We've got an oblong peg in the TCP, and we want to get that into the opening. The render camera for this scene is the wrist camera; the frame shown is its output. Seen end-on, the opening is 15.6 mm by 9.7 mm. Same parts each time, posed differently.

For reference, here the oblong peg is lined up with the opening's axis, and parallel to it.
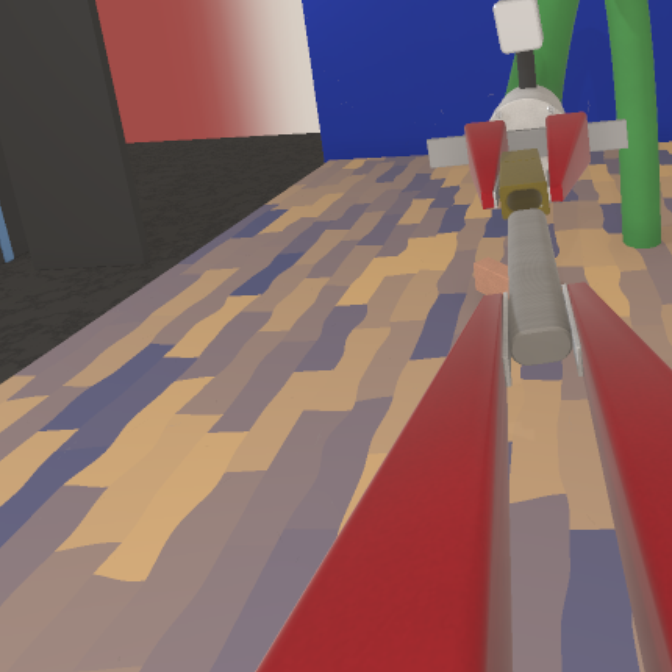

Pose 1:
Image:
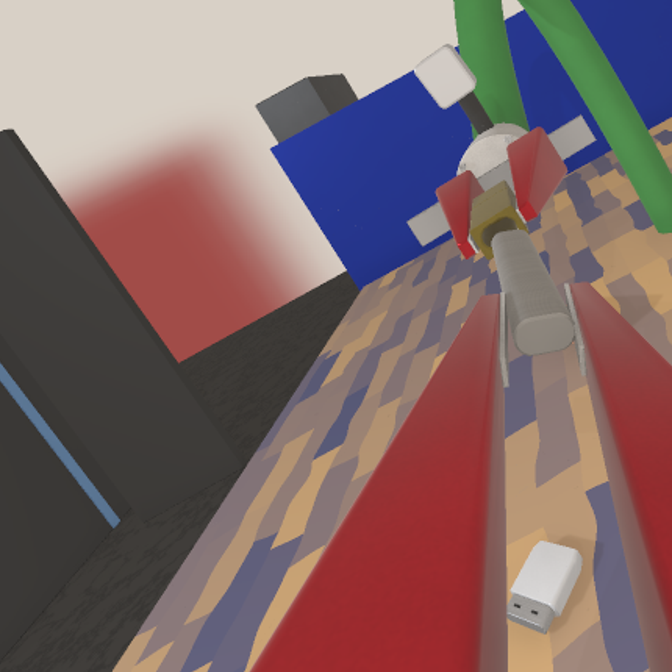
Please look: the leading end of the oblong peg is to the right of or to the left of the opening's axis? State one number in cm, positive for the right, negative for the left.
0.38
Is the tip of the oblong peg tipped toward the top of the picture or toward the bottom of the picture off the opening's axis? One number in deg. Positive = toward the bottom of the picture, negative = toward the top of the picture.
1
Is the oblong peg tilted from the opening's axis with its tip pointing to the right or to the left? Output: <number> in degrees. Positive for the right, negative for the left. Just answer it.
-2
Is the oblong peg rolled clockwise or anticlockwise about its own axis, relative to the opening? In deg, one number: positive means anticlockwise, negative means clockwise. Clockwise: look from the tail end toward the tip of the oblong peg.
-25
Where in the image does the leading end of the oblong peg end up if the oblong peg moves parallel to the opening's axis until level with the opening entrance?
(508, 231)

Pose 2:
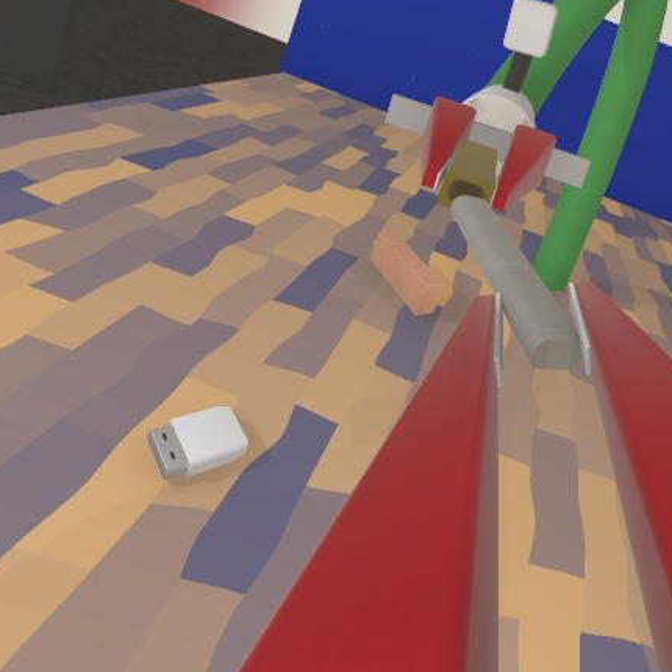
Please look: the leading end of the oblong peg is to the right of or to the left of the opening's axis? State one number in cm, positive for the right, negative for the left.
0.25
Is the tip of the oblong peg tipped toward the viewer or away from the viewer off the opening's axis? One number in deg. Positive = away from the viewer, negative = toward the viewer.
-2
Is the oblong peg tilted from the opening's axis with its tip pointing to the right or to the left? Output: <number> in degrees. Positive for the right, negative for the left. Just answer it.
-18
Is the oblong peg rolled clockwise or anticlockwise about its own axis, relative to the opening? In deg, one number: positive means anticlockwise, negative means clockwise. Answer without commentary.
0
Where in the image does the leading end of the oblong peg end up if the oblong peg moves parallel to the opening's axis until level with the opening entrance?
(472, 193)

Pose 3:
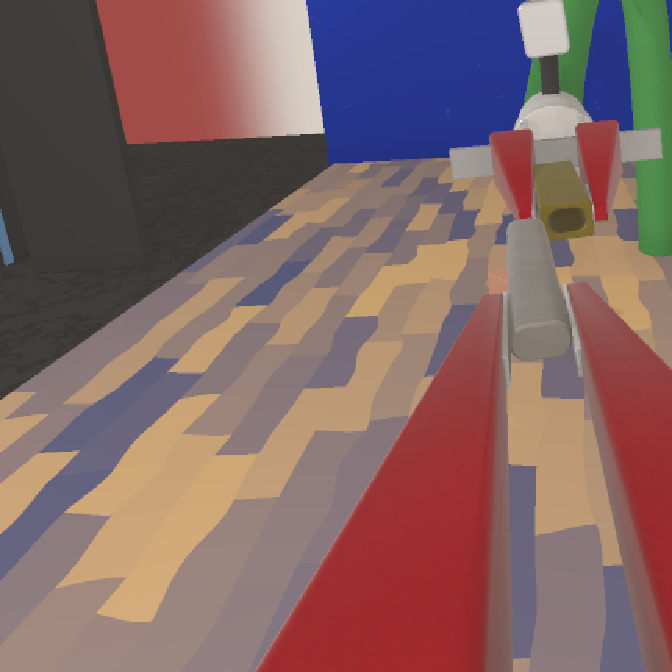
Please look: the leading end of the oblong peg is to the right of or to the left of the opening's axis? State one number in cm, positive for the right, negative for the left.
-1.67
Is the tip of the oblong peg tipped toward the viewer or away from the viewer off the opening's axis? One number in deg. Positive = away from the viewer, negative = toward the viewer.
3
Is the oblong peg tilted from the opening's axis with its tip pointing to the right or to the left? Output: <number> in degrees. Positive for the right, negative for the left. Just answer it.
-1
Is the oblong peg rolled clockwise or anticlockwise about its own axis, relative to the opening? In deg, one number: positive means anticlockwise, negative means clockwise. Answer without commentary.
0
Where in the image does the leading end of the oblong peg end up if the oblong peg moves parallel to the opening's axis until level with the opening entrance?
(525, 227)

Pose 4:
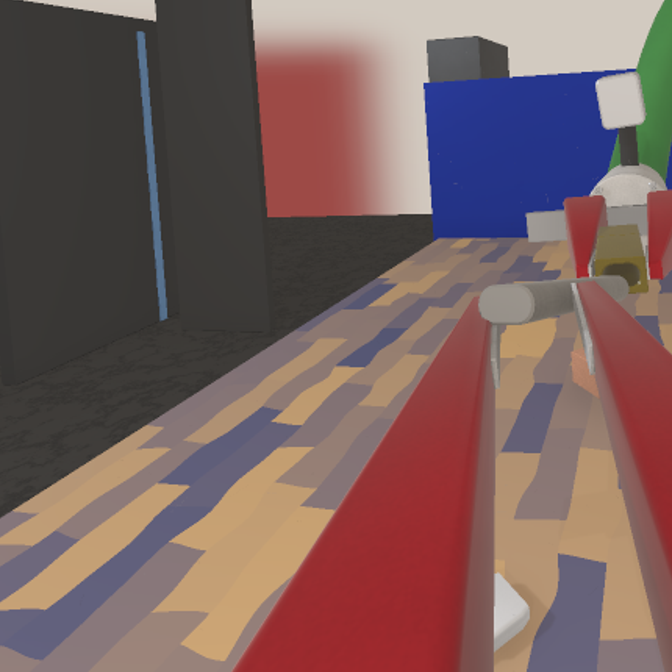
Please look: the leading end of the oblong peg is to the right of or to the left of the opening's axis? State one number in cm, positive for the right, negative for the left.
-0.45
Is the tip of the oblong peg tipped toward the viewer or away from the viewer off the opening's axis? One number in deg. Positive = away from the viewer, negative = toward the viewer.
14
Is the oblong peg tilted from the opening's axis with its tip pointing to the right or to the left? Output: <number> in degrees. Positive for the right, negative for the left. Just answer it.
16
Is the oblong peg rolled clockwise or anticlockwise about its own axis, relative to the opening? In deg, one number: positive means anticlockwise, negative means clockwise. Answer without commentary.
0
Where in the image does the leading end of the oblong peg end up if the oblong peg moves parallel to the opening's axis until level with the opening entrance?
(610, 276)

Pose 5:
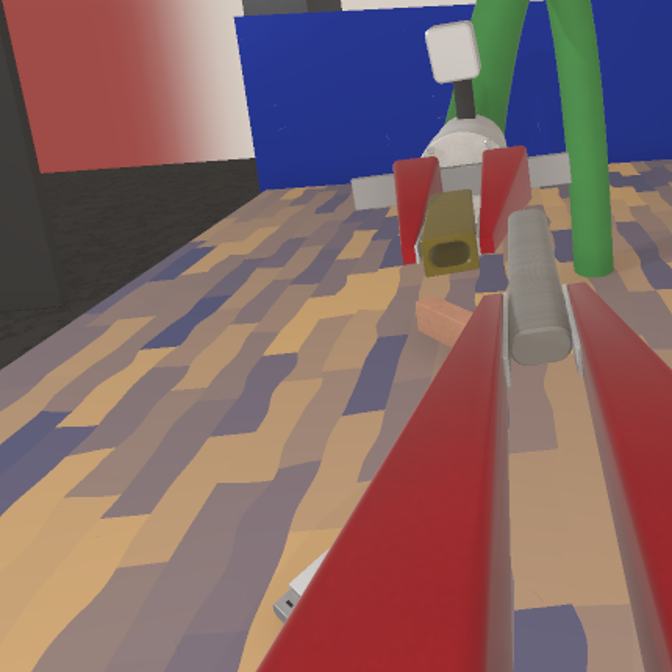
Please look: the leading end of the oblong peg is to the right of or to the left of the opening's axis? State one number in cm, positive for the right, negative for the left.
3.12
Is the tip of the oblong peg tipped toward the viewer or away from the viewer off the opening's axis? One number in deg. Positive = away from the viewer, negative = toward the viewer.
-1
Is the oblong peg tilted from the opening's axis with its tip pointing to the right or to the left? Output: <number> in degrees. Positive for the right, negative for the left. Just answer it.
5
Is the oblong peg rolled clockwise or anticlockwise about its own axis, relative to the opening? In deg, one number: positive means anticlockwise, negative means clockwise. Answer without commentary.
0
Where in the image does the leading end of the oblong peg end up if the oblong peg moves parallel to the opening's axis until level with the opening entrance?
(526, 219)

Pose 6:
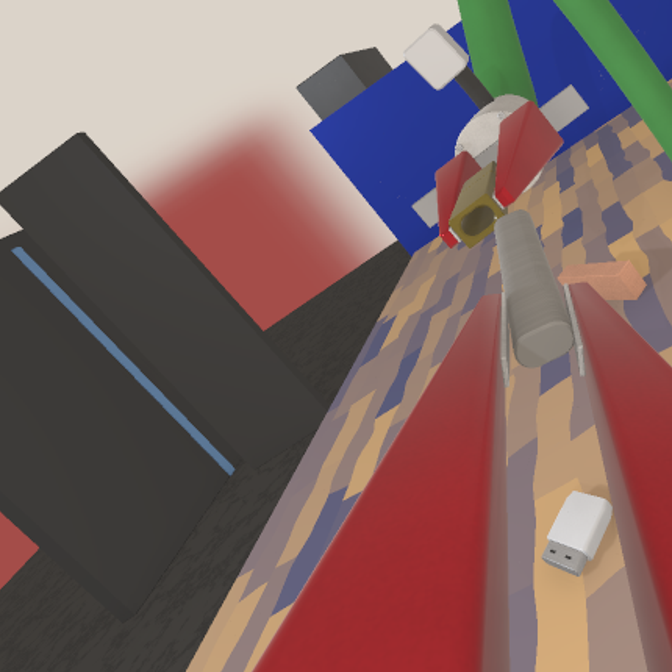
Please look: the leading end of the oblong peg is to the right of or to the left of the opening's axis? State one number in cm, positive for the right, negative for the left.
1.42
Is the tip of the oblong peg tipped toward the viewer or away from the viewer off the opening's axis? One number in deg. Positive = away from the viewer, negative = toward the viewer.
0
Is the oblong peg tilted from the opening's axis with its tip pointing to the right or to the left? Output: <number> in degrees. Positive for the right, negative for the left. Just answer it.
-6
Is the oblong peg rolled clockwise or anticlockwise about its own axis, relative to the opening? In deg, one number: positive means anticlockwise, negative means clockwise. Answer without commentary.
-16
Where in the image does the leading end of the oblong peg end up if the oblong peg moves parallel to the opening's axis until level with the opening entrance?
(513, 209)

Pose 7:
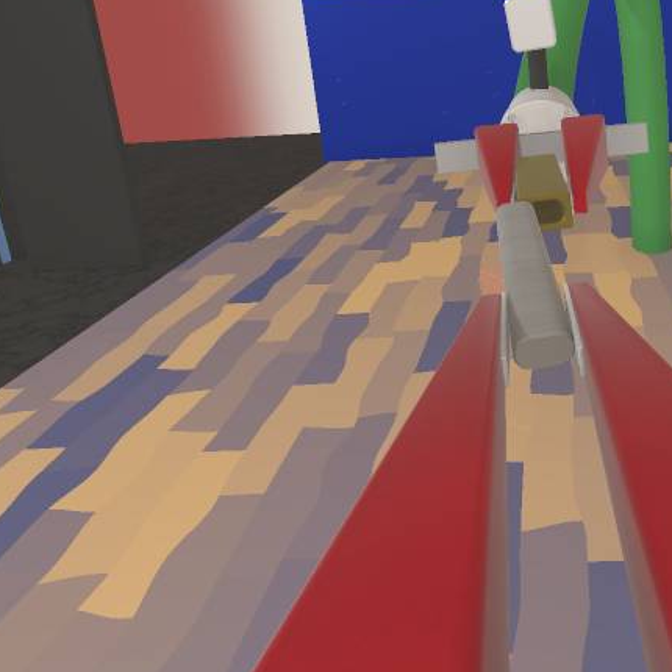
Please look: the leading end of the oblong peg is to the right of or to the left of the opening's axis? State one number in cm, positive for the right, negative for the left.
-1.19
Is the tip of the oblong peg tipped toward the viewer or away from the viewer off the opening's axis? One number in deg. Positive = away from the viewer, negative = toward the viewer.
-3
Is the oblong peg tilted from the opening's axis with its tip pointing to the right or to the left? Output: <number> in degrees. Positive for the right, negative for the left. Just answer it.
-3
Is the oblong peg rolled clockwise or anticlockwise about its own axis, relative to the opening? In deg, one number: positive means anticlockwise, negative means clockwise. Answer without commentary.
0
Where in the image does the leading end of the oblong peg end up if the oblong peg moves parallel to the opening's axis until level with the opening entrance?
(514, 210)
